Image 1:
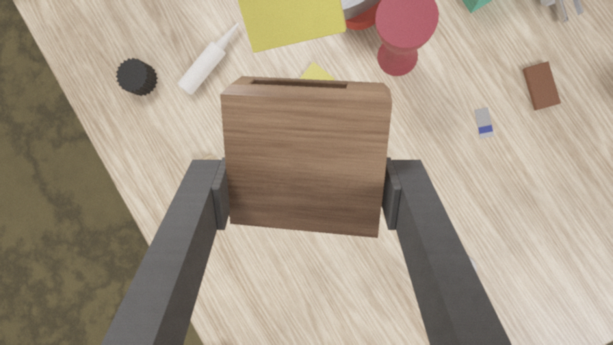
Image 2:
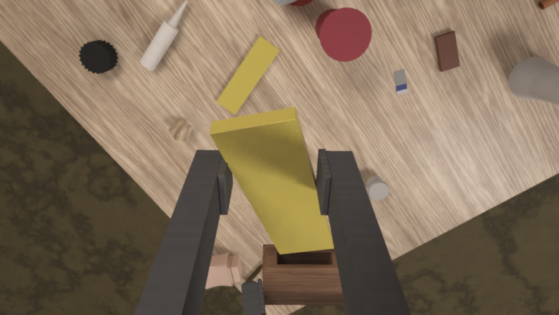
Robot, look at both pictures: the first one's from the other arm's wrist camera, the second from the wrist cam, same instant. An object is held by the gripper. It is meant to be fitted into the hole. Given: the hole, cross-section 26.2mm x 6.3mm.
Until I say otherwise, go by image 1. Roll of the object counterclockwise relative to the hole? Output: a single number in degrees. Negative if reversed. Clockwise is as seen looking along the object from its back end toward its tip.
0
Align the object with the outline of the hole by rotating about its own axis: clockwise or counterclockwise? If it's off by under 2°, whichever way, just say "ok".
ok
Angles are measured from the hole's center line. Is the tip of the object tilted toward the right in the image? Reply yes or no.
yes
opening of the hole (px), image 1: (298, 83)
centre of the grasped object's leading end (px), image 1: (299, 41)
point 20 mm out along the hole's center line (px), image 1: (299, 4)
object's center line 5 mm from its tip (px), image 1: (294, 21)
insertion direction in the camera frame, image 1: [-0.02, 0.90, 0.43]
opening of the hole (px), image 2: (304, 257)
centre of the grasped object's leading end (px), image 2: (306, 246)
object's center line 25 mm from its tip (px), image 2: (295, 220)
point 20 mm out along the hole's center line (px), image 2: (307, 237)
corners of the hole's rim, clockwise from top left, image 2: (277, 251), (331, 251), (332, 264), (277, 264)
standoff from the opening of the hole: 11.0 mm
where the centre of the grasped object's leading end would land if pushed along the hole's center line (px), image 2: (304, 257)
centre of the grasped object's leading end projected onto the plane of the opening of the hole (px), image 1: (299, 83)
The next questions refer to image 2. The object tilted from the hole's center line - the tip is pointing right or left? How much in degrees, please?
14° right
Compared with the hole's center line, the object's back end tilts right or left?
left
